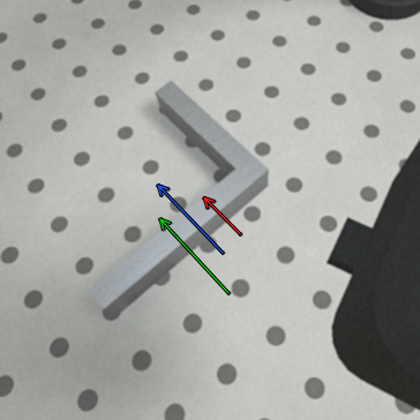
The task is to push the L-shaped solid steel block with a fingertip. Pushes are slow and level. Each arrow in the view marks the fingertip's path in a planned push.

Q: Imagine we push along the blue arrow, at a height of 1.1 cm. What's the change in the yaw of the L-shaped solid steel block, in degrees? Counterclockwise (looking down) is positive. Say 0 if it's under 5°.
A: -27
